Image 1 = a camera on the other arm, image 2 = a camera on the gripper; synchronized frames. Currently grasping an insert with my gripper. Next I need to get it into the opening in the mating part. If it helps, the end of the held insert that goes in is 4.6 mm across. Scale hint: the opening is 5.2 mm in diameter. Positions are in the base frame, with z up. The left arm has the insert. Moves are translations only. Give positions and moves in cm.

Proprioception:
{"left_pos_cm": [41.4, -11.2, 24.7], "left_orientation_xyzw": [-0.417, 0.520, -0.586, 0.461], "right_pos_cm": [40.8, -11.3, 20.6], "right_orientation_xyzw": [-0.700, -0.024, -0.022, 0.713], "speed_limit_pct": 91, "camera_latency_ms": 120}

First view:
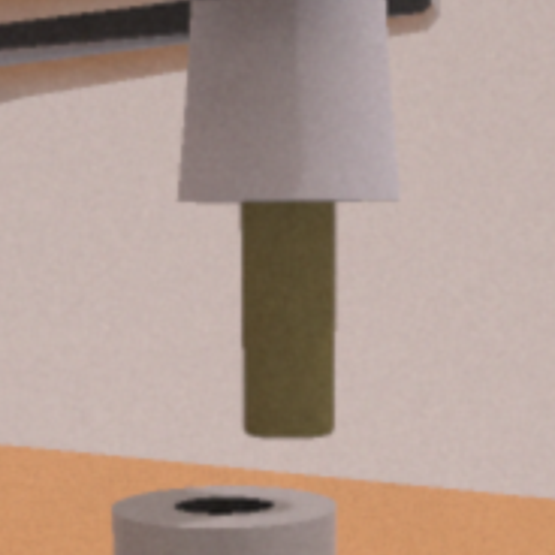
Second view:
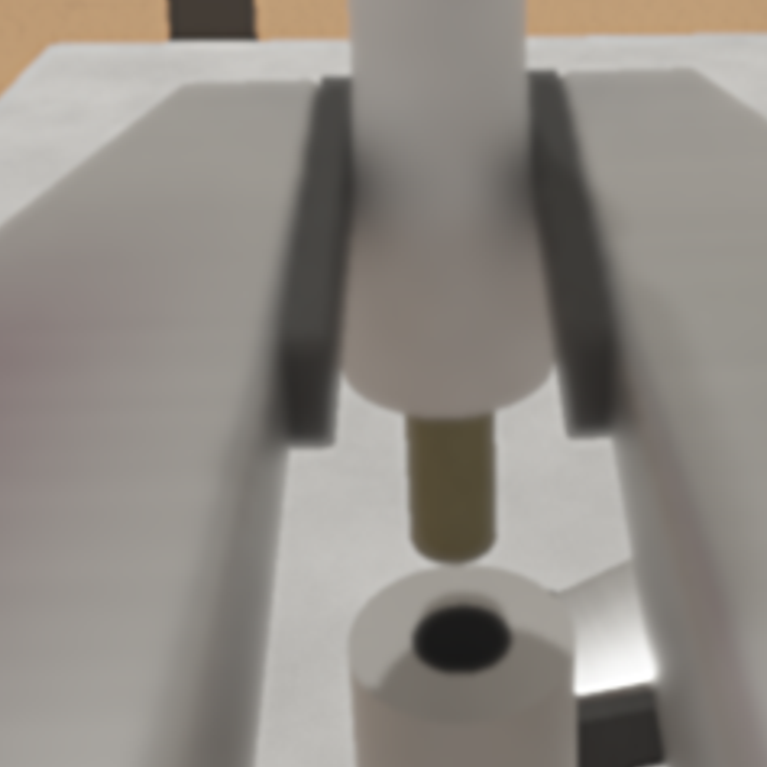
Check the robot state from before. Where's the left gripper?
[41.4, -11.2, 24.7]
